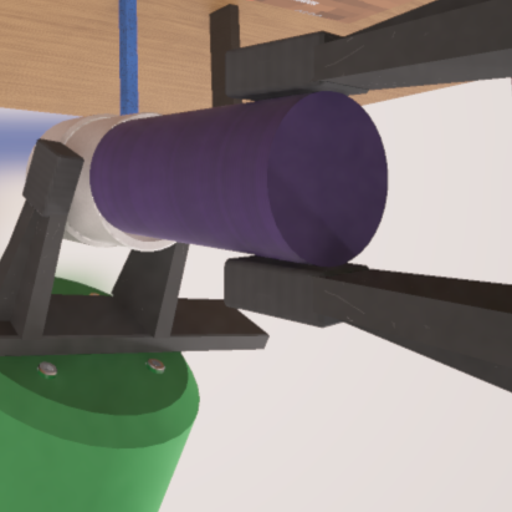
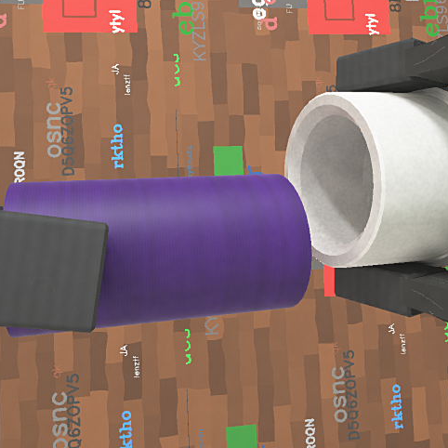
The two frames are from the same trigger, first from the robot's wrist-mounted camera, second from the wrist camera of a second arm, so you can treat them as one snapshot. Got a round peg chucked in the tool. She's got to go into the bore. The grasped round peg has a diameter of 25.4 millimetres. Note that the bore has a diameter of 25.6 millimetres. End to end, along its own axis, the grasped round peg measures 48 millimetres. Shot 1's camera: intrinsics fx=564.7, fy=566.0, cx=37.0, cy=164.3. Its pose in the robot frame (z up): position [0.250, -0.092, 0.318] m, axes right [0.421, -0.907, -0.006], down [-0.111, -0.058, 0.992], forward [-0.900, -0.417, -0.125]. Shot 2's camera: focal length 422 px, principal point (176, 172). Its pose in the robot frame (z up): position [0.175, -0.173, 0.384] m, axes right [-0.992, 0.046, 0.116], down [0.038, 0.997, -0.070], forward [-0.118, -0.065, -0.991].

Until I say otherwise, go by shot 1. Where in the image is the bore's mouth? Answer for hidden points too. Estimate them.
(151, 181)

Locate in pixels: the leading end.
(139, 176)

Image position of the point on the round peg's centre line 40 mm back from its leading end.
(287, 178)

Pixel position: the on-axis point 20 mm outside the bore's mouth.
(208, 182)

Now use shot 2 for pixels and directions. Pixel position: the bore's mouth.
(323, 179)

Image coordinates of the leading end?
(277, 239)

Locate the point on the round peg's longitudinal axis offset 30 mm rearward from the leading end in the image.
(120, 250)

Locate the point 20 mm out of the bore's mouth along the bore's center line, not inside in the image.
(227, 183)

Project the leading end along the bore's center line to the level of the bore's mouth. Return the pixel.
(325, 235)

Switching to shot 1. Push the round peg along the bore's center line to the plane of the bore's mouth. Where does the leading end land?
(113, 176)

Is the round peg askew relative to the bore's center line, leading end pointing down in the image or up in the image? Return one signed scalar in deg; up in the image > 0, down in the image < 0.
0

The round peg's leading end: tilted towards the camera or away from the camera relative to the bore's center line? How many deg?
0 degrees

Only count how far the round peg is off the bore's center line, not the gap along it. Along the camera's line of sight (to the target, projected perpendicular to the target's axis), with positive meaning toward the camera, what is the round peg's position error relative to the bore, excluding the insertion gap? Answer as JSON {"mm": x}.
{"mm": 11.0}

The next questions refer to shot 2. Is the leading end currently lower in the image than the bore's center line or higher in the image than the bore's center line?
lower

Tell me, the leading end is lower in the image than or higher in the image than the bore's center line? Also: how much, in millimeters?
lower, 11.0 mm
